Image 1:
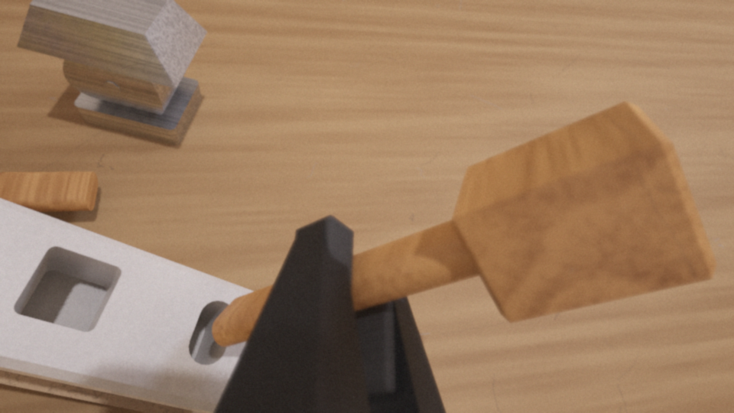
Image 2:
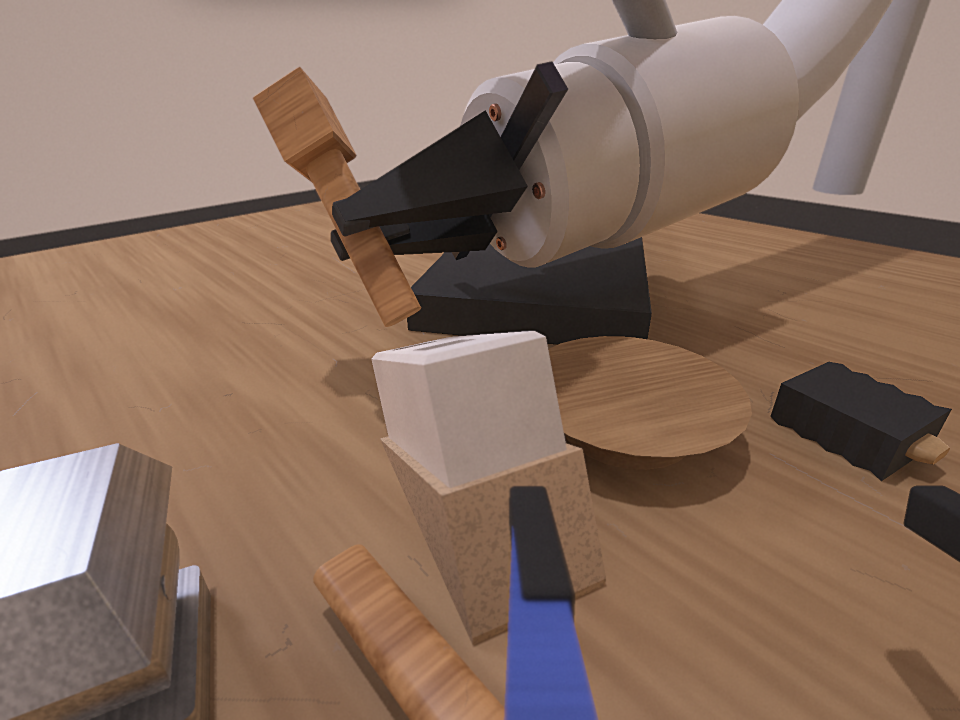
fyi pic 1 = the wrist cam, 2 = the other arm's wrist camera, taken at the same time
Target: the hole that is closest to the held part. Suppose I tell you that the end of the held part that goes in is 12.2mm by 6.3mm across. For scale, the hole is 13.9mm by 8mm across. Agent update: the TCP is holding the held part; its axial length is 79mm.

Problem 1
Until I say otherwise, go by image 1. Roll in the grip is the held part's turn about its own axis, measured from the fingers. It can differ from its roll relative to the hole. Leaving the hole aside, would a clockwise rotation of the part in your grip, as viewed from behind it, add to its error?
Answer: Yes
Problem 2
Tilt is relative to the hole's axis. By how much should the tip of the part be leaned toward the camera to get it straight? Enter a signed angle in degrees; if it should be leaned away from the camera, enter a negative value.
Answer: -20°
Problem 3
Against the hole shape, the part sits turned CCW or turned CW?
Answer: CW
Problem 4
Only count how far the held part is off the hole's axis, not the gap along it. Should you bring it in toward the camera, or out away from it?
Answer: In toward the camera
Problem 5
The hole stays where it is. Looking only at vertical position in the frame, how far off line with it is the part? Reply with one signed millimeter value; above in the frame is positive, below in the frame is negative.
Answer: +0.9 mm
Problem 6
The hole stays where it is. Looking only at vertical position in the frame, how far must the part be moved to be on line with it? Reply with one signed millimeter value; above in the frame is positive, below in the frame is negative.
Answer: -0.9 mm
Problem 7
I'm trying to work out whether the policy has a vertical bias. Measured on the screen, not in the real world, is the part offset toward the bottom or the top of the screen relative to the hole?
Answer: Top
